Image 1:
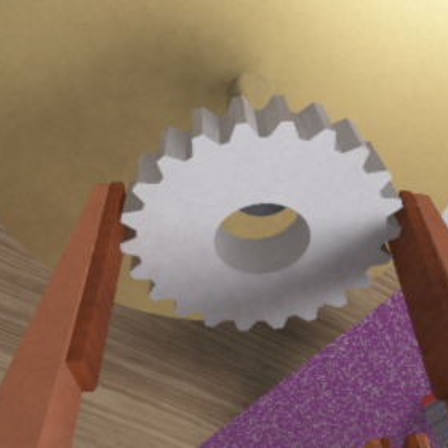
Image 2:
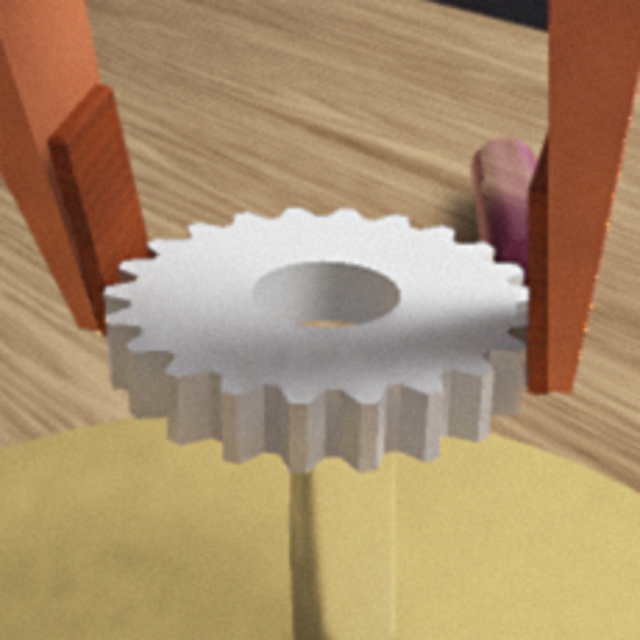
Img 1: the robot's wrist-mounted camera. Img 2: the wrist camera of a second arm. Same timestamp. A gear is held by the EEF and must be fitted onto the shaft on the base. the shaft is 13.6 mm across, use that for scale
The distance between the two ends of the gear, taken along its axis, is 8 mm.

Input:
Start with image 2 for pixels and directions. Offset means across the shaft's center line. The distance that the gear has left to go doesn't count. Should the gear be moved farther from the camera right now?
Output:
Yes
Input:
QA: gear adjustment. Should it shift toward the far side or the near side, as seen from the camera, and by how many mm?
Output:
Far side, 1.3 mm
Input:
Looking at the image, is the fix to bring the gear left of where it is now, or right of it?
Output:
The fix is to bring it right.
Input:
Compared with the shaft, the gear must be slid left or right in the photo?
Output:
Right
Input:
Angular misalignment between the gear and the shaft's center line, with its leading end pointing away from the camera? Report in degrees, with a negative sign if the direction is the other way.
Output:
1.6
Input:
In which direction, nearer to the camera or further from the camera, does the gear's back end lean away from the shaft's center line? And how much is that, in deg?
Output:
1.6° nearer
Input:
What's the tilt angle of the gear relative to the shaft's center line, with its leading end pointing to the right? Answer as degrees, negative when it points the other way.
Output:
-2.3
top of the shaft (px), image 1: [261, 190]
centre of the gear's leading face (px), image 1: [256, 206]
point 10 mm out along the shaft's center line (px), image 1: [266, 229]
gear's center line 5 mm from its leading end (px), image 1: [260, 226]
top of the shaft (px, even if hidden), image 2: [338, 368]
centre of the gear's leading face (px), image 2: [325, 354]
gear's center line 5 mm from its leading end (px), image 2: [326, 317]
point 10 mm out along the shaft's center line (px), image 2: [337, 292]
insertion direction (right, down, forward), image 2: [-0.03, 0.89, 0.45]
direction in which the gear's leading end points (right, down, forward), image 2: [-0.07, 0.88, 0.47]
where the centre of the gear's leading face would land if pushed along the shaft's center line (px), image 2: [326, 374]
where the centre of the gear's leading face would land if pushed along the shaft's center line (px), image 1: [256, 196]
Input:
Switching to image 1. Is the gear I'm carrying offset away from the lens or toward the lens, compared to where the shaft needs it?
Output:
It's offset away from the lens.
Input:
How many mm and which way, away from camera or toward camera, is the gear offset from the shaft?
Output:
1.5 mm away from the camera.
